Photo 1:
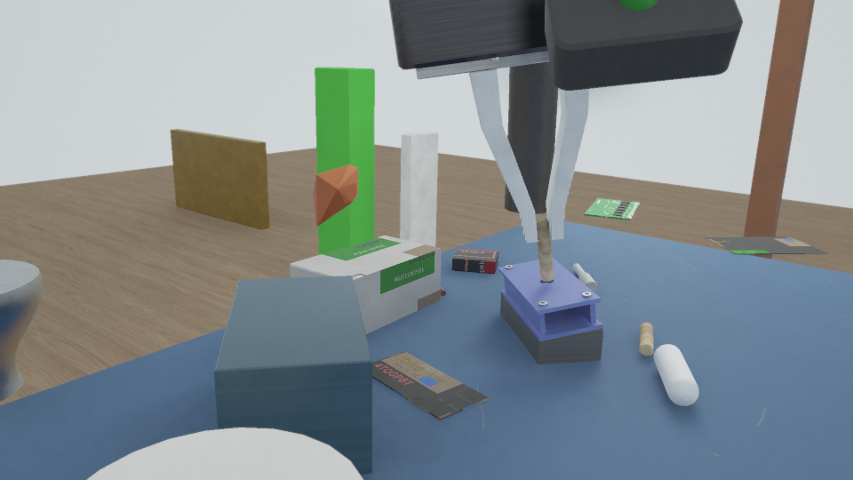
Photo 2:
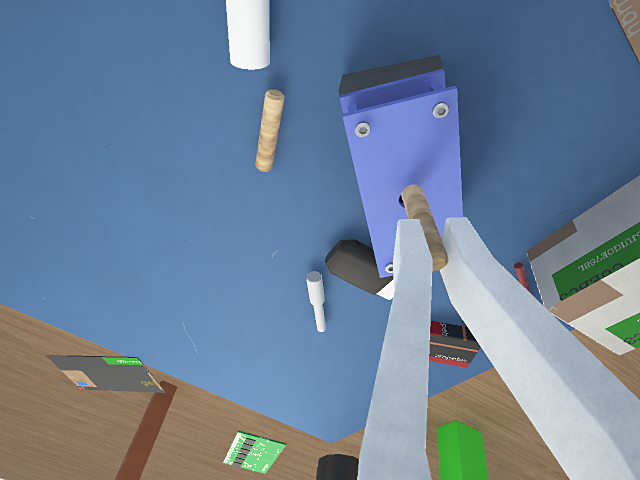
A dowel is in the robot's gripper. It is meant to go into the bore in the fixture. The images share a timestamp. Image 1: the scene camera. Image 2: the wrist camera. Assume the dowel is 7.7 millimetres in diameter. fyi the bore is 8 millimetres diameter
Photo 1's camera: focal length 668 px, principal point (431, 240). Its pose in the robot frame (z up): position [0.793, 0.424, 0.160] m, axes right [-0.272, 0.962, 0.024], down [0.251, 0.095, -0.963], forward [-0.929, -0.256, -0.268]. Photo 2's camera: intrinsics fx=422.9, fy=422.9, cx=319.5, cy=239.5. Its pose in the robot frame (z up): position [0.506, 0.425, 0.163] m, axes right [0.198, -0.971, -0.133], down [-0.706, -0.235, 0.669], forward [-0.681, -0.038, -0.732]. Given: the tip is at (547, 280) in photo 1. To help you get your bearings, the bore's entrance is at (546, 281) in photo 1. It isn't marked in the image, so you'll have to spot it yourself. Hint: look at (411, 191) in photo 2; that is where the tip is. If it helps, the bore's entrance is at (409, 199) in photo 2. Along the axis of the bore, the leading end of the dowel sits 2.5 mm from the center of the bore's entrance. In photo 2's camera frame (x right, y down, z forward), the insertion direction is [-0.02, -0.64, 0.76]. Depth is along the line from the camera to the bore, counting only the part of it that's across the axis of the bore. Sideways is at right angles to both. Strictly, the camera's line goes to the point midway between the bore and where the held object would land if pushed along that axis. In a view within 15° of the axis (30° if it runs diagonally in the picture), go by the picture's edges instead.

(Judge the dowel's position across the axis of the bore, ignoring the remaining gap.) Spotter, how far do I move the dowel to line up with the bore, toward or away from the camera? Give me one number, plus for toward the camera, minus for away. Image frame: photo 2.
-4.8 mm

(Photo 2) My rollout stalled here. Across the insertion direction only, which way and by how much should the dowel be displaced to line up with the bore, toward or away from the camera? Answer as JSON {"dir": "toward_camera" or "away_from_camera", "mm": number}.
{"dir": "away_from_camera", "mm": 4.8}

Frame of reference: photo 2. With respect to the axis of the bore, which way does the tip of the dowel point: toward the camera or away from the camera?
toward

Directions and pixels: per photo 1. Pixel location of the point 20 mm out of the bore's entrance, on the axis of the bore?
(543, 249)

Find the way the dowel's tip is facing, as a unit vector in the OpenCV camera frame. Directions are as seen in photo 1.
[0.14, 0.95, 0.26]

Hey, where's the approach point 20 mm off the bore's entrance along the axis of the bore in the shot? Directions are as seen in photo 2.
(420, 233)

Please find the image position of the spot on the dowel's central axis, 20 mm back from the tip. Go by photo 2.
(423, 227)

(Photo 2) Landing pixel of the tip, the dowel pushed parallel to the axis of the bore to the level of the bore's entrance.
(410, 187)

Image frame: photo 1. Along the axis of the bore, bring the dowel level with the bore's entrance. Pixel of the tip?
(548, 284)
